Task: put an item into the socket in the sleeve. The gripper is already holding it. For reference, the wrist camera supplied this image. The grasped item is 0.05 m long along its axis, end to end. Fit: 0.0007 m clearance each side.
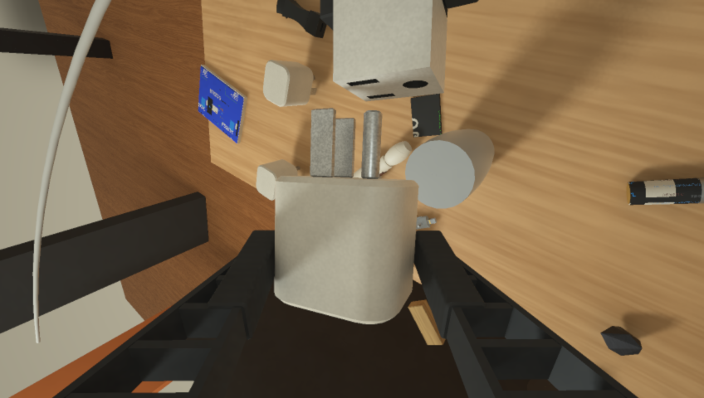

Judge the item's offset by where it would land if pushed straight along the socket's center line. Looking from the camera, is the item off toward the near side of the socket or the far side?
Far side
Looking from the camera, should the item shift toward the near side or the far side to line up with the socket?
Near side
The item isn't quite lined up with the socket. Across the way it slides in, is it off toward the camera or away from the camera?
away
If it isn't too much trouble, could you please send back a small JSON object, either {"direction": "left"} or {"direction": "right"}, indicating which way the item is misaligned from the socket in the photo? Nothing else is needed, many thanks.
{"direction": "left"}
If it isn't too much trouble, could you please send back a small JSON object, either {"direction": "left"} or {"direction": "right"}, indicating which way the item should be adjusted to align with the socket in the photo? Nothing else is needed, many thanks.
{"direction": "right"}
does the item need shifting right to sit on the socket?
yes
